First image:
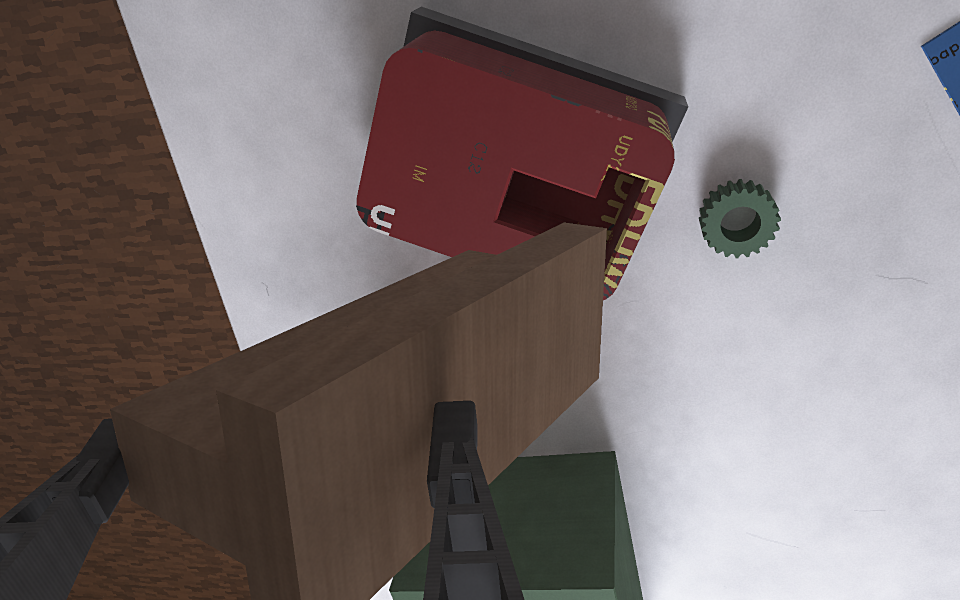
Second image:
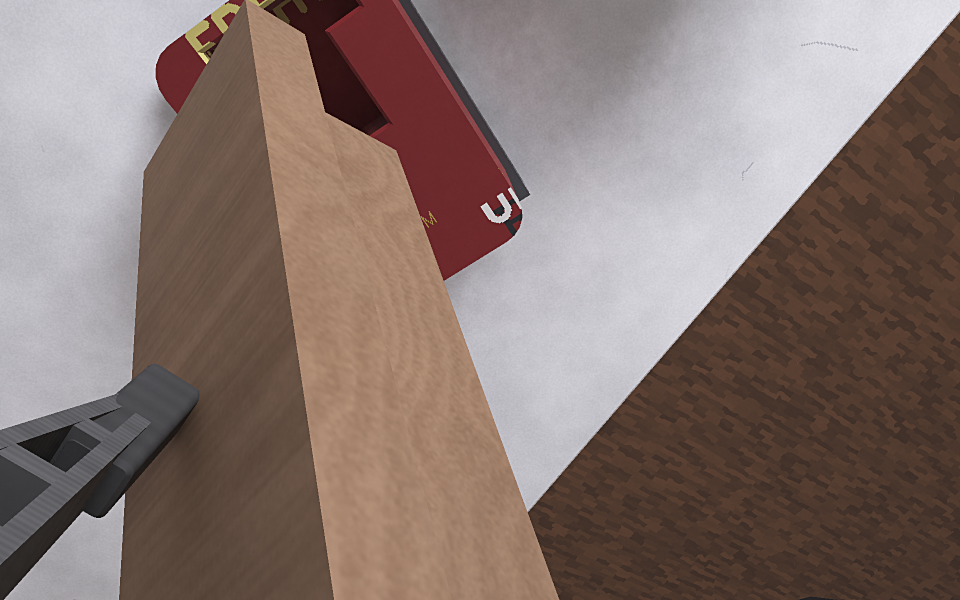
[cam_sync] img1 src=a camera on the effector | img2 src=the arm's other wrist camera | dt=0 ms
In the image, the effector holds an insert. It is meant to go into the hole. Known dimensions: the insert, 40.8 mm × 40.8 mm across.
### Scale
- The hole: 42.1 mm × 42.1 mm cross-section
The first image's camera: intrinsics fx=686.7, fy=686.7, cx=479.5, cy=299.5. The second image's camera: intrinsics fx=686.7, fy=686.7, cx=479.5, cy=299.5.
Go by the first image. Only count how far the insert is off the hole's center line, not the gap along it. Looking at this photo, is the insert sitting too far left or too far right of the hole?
It's sitting too far left.
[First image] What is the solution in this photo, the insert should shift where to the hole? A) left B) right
B
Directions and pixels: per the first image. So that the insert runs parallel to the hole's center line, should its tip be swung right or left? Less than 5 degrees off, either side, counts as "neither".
Left
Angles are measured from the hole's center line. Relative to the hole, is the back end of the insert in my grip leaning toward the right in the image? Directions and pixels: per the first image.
No
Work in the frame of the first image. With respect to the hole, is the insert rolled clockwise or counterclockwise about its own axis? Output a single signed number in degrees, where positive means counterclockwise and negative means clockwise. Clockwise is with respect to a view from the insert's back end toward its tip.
+20
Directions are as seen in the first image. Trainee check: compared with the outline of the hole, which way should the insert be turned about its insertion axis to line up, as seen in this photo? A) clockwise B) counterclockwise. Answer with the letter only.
A
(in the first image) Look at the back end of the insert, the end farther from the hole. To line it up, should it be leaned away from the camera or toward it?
Away
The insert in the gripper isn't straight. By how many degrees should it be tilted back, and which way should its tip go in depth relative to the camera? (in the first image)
5°, tip toward the camera
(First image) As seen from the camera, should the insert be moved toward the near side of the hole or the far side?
far
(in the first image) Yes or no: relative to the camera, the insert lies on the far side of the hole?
No
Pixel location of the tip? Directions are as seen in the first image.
[532, 292]
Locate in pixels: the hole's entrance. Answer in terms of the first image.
[562, 216]
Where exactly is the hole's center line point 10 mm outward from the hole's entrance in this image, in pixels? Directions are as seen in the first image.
[560, 228]
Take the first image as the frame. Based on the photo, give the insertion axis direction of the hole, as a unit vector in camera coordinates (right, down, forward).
[0.17, -0.49, 0.85]
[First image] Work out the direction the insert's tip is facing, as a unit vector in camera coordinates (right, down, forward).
[0.54, -0.30, 0.78]
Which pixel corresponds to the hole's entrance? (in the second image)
[314, 77]
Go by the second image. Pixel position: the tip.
[290, 139]
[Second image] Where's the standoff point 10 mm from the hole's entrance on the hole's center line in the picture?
[309, 83]
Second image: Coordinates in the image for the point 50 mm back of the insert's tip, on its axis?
[324, 318]
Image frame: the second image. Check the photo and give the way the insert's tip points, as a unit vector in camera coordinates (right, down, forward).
[-0.28, -0.71, 0.65]
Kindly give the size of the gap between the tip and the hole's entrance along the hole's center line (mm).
58 mm
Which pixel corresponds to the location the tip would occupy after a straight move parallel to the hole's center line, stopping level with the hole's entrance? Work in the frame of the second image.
[324, 93]
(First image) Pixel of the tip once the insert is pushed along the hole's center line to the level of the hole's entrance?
[550, 210]
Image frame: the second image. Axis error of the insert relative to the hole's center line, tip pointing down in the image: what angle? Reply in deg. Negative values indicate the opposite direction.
-21
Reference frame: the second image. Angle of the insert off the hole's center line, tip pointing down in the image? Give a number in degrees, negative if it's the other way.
-21
